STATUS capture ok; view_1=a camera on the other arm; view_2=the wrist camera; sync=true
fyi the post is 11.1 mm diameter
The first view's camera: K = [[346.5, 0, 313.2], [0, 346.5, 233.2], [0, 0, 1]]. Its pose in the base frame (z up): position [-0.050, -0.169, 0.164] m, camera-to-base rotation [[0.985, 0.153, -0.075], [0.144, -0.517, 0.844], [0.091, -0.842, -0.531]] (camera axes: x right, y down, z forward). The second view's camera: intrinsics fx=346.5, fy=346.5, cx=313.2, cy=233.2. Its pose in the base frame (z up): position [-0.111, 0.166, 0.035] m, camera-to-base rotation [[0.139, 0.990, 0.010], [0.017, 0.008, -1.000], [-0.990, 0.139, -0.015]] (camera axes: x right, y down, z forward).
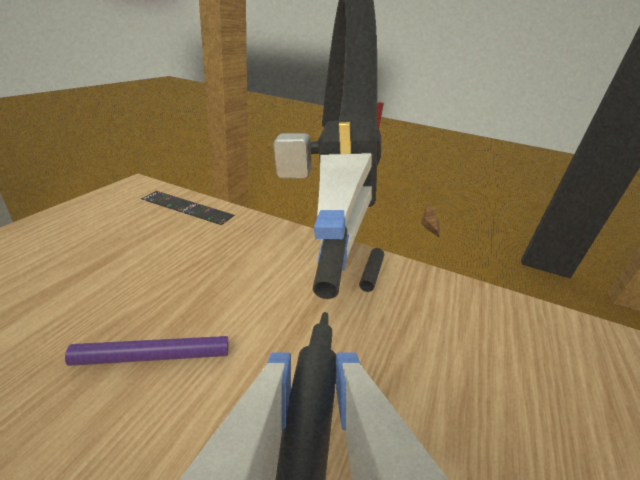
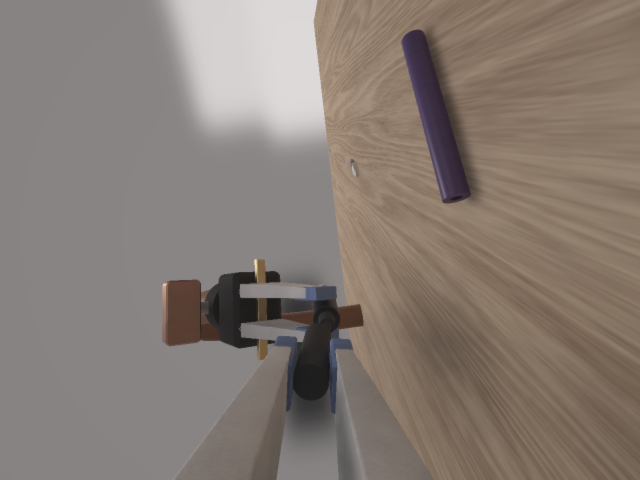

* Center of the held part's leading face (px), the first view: (325,290)
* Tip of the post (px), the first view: (325,314)
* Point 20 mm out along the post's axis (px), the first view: (329,288)
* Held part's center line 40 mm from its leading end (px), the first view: (333,245)
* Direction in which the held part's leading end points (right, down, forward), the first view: [-0.16, 0.58, -0.80]
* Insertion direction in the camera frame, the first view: [-0.15, 0.54, -0.83]
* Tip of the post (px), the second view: (327,331)
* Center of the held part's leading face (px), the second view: (318,335)
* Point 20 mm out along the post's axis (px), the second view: (328,342)
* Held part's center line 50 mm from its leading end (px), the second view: (311,375)
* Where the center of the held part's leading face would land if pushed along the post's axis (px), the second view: (318,329)
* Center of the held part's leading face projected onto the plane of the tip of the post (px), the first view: (322,306)

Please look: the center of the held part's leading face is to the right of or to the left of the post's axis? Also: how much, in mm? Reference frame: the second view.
Left, 5.5 mm

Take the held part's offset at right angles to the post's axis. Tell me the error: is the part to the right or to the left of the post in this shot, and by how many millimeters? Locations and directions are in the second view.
To the left, 5.5 millimeters

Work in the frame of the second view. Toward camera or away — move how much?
1.4 mm away from the camera.

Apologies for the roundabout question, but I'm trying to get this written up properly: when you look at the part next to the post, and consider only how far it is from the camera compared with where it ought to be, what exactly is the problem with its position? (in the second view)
It's too close to the camera

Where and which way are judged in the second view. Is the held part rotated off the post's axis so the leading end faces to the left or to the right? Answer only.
Right

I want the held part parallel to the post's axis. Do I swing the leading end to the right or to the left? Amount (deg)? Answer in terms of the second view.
Left, 3°
